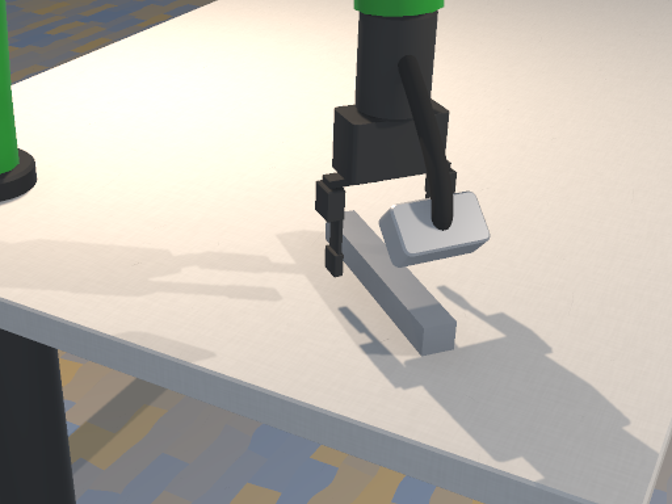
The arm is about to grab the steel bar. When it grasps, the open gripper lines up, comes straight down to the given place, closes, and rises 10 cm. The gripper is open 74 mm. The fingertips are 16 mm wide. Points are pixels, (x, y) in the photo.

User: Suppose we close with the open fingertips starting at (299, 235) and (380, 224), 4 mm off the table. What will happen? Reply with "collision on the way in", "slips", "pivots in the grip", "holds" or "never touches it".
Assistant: pivots in the grip
